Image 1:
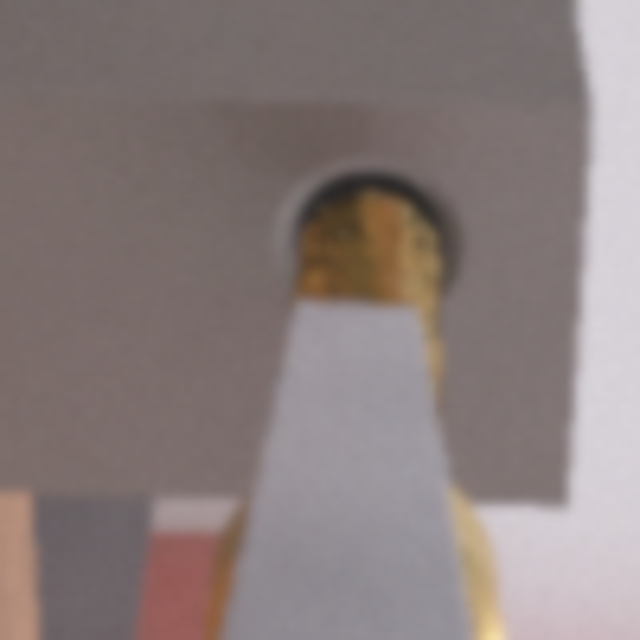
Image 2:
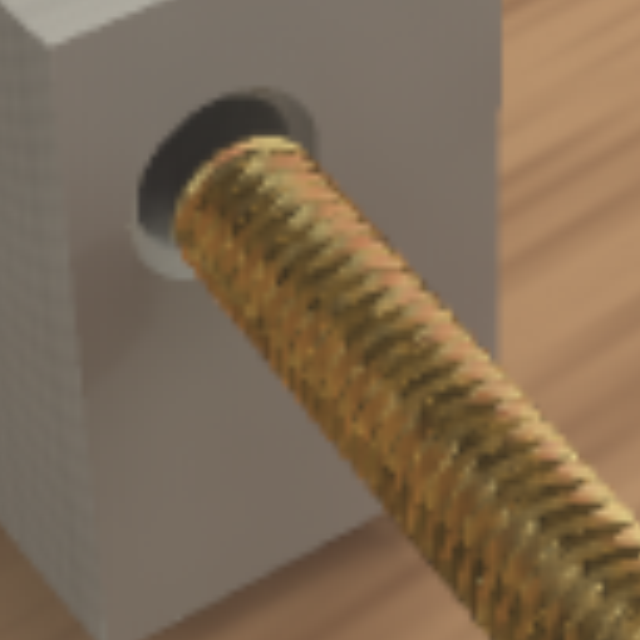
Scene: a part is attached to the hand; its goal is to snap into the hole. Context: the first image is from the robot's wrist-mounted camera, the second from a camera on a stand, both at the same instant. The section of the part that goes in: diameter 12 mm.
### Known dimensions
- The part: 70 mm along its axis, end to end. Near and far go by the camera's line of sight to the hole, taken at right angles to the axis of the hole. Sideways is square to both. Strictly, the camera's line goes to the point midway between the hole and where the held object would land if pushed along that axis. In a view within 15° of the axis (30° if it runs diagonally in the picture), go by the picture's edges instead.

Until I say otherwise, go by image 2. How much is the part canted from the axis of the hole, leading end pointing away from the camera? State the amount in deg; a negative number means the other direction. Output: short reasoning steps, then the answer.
Leading end at (241, 200)
30 mm back along its center line: (462, 461)
If it were straight, that would be at (499, 442)
The difference has a component of 12.3 px closer to the camera
At about 8.83 px/mm, that's 12.3 / 8.83 = 1.4 mm
Its rear end leans asin(1.4 / 30) = 3° that way, so its leading end points farther from the camera
Answer: 3
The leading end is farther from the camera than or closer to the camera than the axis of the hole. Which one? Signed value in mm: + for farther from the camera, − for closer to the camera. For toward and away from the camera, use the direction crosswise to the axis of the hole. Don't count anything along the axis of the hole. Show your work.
Image 2: leading end at (241, 200), hole at (225, 184)
Image 1: leading end at (367, 257), hole at (368, 247)
Let g be the gap along the axis, d the offset away from image 2's camera, and s the offset downward in image 2
s ≈ 0.0 mm
In image 2 it looks 1.6 mm out along the axis: 0.75 g + 0.66 d = 1.6
In image 1 it looks -0.1 mm across the axis (right is positive): -0.85 d - 0.53 s = -0.1
Solving: g = 2.0 mm, d = 0.1 mm
Answer: 0.1
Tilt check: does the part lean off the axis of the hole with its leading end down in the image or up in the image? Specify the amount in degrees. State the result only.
Up, 5 degrees
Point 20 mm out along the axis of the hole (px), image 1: (365, 355)
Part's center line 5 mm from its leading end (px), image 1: (366, 278)
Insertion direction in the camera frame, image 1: [0.04, -0.46, 0.89]
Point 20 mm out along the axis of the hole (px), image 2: (388, 337)
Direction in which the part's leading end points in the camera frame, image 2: [-0.45, -0.46, 0.76]
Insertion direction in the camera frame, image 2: [-0.54, -0.43, 0.72]
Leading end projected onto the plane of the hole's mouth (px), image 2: (225, 185)
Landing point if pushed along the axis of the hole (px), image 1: (367, 247)
